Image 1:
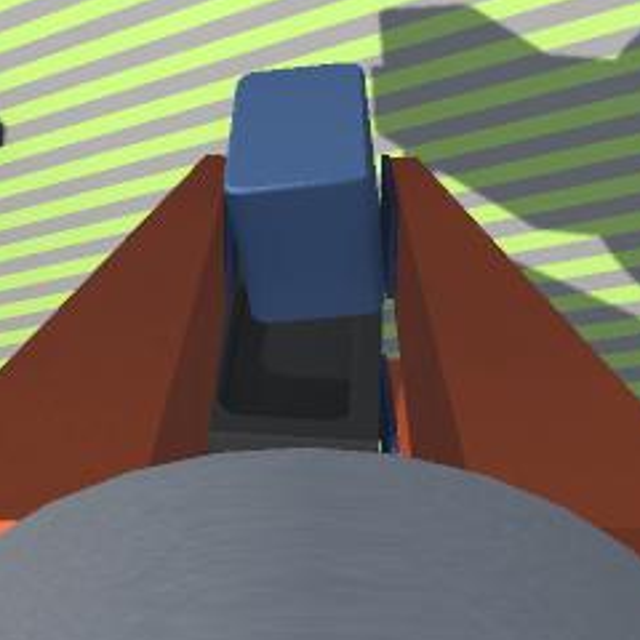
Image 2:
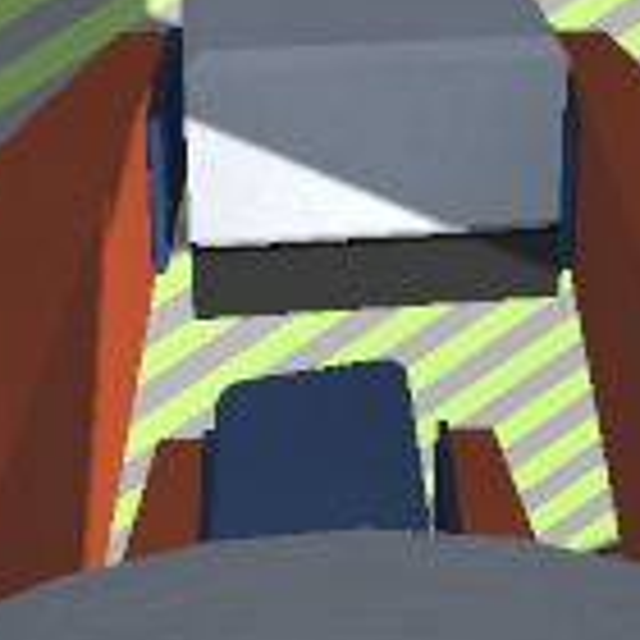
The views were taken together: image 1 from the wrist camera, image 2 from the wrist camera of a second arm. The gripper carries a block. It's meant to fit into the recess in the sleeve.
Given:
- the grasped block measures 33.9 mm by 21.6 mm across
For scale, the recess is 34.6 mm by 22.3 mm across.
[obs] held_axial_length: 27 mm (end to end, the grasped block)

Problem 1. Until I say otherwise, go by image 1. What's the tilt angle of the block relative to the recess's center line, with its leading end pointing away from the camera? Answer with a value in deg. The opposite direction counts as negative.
-1
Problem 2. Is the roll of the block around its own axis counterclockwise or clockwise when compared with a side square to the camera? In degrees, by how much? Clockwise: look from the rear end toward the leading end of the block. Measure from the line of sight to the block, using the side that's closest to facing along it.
Clockwise, 6°
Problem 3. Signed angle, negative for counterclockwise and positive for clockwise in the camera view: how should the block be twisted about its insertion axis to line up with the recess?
3°
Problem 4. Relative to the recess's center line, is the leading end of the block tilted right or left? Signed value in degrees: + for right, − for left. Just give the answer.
8
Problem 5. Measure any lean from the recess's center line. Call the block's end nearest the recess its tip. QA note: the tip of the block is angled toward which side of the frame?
Right
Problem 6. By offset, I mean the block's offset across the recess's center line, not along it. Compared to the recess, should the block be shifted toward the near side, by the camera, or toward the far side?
Toward the far side, 4.9 mm.
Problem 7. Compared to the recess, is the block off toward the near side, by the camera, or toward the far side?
Toward the near side, 4.9 mm.
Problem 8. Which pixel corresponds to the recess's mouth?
(293, 338)
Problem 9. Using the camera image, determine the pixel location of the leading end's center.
(318, 250)
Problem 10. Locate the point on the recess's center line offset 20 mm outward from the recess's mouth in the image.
(293, 259)
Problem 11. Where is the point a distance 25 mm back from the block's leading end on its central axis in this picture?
(299, 129)
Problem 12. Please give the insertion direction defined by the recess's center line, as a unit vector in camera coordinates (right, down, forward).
[-0.01, 0.82, 0.57]
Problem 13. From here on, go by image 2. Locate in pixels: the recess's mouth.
(353, 200)
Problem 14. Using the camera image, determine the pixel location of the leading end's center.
(314, 453)
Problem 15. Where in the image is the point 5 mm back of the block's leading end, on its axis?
(321, 493)
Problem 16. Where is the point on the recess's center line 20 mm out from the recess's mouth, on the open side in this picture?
(354, 372)
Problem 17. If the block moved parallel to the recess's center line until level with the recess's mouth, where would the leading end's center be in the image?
(310, 223)
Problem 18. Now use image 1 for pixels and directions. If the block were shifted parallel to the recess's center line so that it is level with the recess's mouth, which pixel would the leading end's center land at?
(316, 358)
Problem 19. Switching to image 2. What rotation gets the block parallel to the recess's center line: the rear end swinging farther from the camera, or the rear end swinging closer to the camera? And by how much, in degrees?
Closer, 1°
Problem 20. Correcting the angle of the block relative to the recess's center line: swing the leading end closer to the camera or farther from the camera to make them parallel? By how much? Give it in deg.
Farther, 1°
